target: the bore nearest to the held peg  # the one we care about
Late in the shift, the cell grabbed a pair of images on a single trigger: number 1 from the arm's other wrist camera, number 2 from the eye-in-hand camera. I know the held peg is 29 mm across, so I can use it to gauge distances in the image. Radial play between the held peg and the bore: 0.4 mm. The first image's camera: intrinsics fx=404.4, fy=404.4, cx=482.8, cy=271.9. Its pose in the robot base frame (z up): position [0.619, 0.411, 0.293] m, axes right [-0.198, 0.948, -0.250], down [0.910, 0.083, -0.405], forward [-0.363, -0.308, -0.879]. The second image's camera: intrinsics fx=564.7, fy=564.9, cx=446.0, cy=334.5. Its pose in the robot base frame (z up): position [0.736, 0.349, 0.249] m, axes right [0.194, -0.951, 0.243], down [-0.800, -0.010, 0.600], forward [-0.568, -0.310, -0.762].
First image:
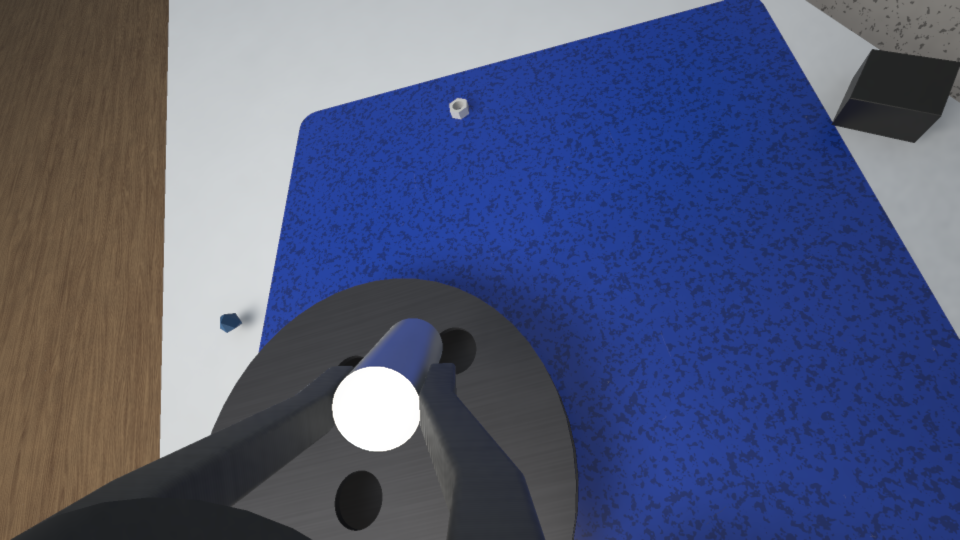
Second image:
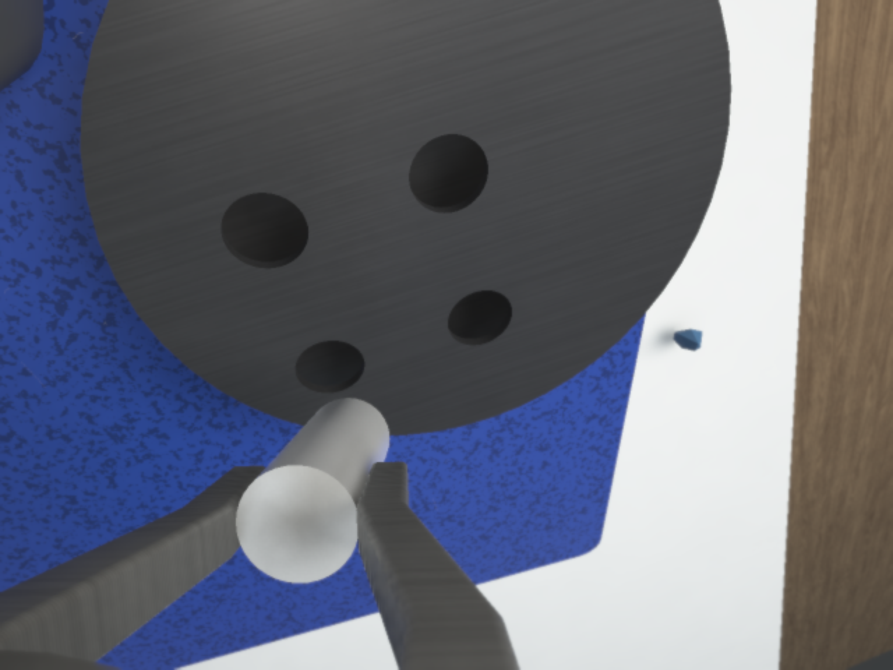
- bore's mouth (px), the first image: (453,350)
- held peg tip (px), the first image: (413,346)
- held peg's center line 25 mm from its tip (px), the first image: (403,364)
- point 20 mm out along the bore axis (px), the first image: (442,342)
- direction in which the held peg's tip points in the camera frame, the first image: [0.00, -0.12, 0.99]
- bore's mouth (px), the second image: (330,367)
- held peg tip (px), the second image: (348,438)
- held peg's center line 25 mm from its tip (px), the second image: (334,462)
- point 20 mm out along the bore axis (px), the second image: (334,399)
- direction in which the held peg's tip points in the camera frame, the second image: [0.00, -0.12, 0.99]
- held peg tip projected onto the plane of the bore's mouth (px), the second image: (335,348)
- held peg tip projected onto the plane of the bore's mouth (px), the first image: (447,367)

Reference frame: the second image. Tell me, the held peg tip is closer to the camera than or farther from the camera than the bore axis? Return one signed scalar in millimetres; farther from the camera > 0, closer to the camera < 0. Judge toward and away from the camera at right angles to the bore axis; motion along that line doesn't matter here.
-10.1

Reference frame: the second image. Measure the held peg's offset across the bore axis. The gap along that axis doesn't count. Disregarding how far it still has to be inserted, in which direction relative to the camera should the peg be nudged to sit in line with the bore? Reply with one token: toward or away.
away

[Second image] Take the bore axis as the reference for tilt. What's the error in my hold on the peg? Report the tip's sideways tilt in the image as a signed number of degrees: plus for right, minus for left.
13°

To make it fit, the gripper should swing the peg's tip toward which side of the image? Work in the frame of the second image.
Left

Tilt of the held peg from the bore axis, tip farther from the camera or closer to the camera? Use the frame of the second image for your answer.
farther

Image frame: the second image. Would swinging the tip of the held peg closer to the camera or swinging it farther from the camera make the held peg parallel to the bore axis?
closer

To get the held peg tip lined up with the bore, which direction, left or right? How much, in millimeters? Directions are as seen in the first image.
3.4 mm right

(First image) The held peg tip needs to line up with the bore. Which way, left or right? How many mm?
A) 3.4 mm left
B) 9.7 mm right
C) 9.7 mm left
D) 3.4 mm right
D

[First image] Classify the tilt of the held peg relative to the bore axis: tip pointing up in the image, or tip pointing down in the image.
up

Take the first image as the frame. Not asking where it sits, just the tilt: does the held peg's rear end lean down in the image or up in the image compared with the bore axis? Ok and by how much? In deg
32° down
